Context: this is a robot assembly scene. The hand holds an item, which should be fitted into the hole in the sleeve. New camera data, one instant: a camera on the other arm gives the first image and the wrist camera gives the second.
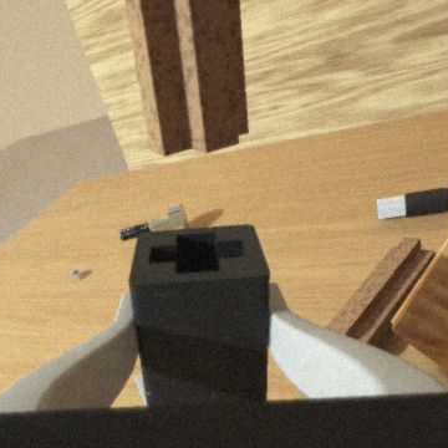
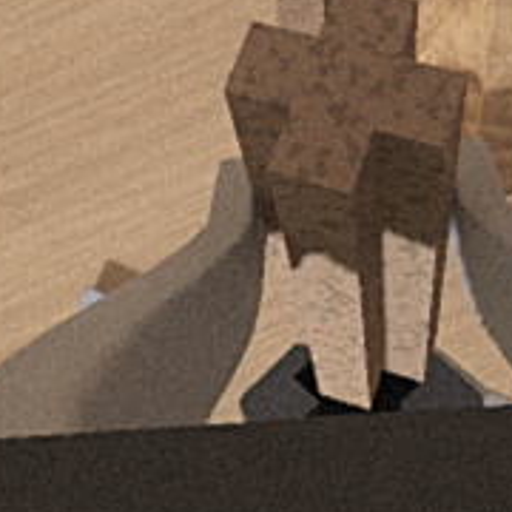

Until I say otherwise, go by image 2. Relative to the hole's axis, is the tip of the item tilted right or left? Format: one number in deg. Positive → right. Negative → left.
2
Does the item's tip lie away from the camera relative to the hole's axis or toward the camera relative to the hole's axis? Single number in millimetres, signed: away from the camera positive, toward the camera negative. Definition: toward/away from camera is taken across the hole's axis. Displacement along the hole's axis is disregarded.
2.5
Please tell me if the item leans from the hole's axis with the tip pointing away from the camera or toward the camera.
away
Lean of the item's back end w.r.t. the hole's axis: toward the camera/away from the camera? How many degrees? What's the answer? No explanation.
toward, 3 degrees
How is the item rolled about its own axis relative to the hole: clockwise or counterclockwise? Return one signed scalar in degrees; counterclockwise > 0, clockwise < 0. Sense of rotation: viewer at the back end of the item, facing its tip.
26
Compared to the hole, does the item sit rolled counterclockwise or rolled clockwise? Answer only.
counterclockwise
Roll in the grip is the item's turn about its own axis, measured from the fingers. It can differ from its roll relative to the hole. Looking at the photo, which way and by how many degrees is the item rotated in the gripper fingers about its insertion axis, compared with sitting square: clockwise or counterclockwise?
clockwise, 22°
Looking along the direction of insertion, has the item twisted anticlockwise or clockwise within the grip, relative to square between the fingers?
clockwise
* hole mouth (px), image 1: (196, 251)
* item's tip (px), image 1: (199, 142)
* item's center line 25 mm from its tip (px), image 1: (182, 3)
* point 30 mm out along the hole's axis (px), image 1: (188, 115)
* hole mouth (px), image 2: (360, 401)
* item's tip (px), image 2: (365, 338)
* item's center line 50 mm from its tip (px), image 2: (354, 202)
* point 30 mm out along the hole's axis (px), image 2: (364, 340)
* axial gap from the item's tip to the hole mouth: 24.2 mm
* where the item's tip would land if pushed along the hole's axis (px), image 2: (362, 387)
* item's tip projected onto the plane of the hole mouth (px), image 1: (205, 248)
